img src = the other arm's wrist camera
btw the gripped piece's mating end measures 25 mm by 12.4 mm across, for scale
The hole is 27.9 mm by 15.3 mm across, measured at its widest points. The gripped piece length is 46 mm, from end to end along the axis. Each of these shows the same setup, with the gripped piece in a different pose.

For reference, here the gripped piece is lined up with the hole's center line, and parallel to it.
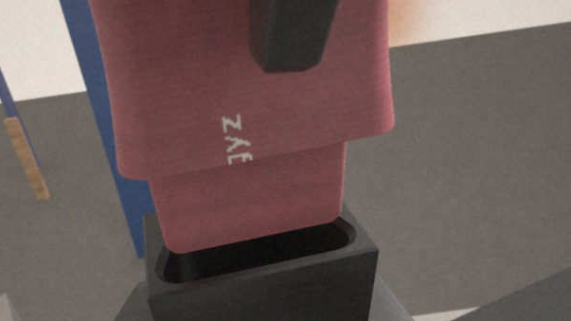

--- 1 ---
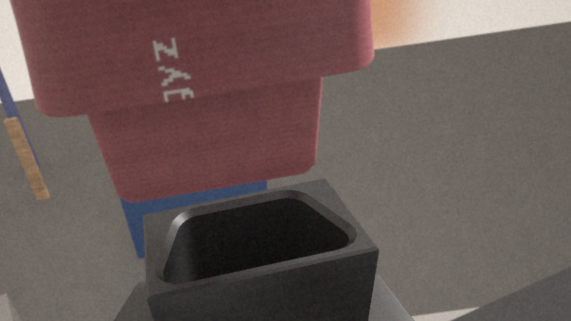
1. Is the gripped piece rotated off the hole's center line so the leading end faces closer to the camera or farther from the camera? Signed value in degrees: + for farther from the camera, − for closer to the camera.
8
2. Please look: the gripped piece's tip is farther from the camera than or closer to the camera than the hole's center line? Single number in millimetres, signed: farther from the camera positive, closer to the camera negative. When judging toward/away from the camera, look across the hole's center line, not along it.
-1
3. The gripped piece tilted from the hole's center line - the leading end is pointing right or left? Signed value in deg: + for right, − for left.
-1
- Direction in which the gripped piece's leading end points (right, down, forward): [0.09, 0.68, 0.73]

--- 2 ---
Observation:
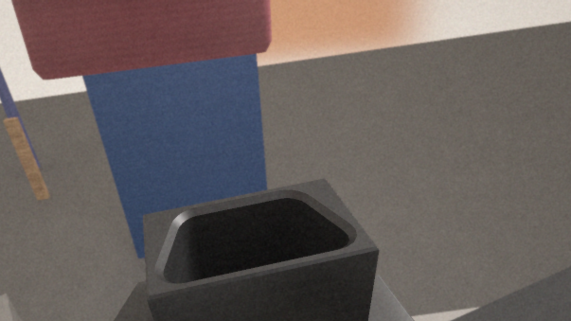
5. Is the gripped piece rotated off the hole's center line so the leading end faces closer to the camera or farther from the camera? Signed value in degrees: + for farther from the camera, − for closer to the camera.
-10
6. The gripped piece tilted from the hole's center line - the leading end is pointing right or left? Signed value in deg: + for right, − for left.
-2
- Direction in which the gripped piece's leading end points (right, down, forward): [0.10, 0.87, 0.48]

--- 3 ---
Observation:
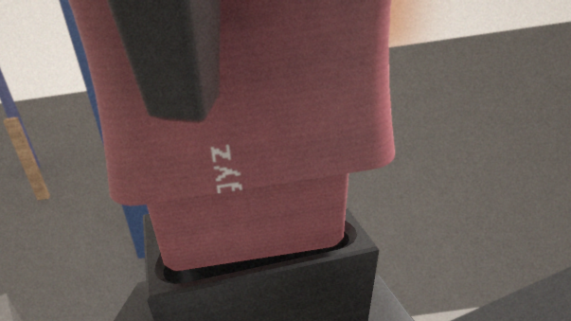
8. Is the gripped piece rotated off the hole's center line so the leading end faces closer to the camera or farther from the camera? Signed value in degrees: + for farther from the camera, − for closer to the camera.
0
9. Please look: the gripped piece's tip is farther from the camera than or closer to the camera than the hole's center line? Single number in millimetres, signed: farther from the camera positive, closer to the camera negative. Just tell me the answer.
-2
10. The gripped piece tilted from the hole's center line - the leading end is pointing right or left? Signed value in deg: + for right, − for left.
0
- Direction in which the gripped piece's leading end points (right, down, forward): [0.11, 0.77, 0.63]

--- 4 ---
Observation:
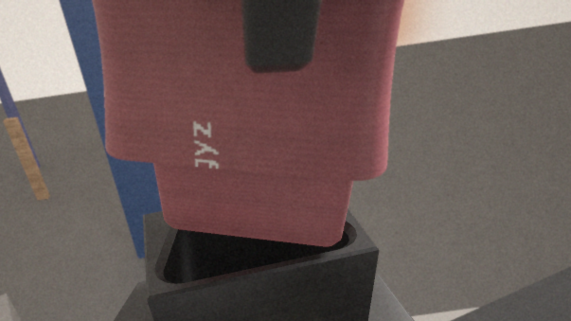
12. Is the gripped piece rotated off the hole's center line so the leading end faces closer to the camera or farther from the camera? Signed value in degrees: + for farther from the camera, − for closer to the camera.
4
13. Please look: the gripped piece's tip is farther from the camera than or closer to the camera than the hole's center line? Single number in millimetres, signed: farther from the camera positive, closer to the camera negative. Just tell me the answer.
0
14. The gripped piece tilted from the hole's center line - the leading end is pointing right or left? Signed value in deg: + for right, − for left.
-4
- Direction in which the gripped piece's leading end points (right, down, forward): [0.03, 0.73, 0.68]

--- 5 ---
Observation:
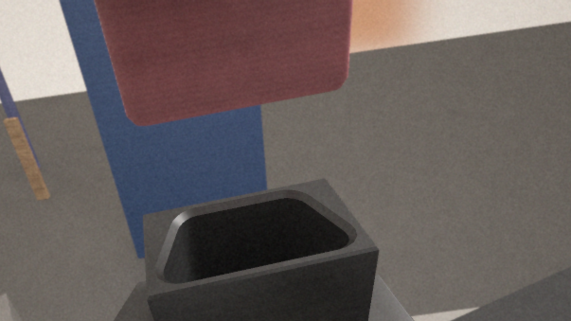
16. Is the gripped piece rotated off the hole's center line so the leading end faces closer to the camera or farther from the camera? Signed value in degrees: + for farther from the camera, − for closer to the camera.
0
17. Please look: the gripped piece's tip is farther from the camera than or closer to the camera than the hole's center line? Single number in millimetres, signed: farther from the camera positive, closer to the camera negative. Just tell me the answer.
0
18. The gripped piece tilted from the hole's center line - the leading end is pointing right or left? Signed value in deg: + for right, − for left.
0
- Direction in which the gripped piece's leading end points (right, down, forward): [0.11, 0.77, 0.63]

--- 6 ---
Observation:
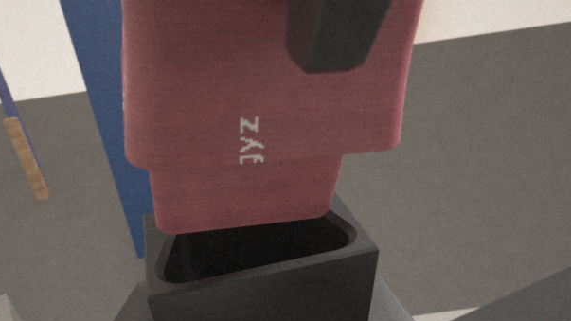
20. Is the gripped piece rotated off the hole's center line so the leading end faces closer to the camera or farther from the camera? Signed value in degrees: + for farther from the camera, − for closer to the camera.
6
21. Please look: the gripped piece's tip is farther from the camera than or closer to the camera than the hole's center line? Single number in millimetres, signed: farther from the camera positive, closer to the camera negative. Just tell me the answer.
2
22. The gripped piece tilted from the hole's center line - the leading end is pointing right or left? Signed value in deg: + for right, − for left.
-8
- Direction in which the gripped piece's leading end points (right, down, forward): [-0.03, 0.71, 0.71]

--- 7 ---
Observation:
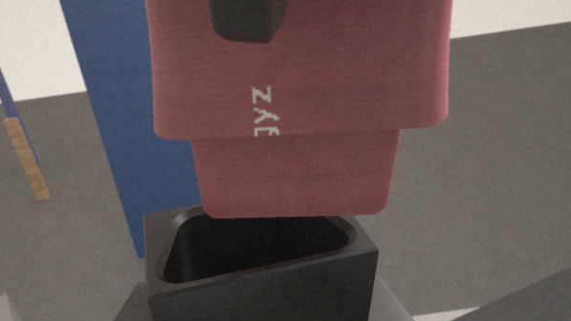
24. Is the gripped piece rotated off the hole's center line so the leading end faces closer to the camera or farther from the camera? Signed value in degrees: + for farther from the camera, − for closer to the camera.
2
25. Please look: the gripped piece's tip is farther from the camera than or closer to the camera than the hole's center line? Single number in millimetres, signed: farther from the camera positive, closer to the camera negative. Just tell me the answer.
2
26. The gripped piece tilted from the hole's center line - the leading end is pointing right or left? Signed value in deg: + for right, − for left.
0
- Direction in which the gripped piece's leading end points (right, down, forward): [0.10, 0.75, 0.65]
